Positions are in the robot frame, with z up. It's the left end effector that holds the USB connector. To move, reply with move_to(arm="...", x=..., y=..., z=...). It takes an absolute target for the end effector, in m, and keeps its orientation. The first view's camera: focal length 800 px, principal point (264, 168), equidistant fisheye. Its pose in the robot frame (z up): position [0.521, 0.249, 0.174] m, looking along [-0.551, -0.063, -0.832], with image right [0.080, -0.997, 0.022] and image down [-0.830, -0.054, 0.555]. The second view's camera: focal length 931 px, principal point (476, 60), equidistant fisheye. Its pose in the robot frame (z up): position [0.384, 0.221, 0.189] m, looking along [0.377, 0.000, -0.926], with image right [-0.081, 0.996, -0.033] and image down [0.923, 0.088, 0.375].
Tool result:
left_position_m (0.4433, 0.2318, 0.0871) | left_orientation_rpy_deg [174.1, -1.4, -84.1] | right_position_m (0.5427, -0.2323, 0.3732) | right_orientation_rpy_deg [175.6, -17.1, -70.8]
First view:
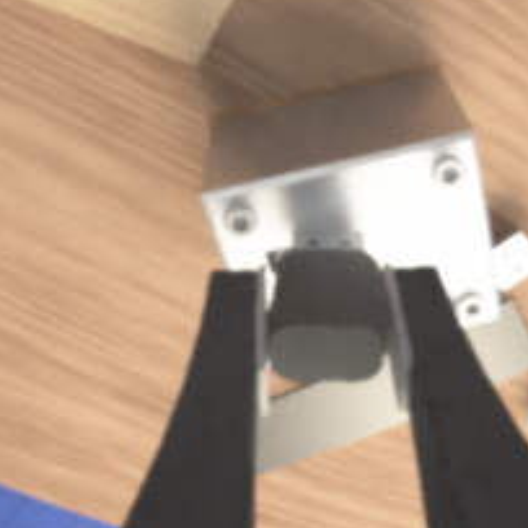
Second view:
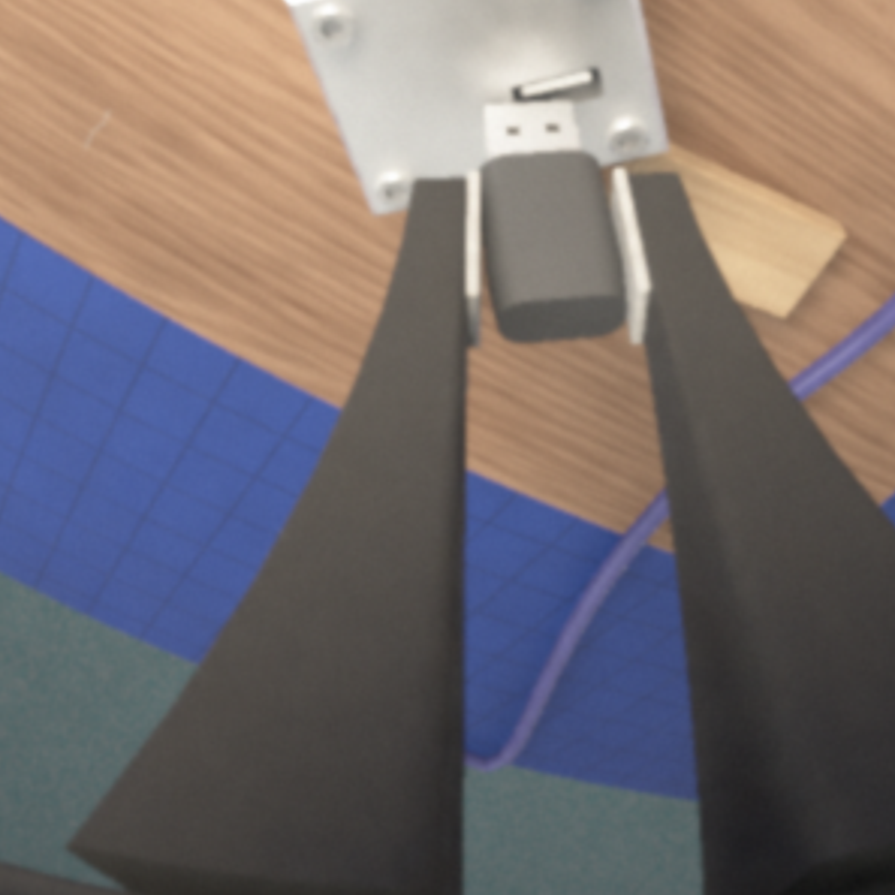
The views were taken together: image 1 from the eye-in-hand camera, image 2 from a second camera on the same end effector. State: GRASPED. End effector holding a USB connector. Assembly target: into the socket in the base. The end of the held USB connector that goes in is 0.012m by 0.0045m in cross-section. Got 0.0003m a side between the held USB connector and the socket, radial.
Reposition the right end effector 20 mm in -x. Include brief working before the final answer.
Now at (0.5427, -0.2323, 0.3732)
Move by (-0.0200, 0.0000, 0.0000)
x: 0.5427 - 0.0200 = 0.5227
y: -0.2323 + 0.0000 = -0.2323
z: 0.3732 + 0.0000 = 0.3732
Final answer: move_to(arm="right", x=0.5227, y=-0.2323, z=0.3732)
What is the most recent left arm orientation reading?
[174.1, -1.4, -84.1]
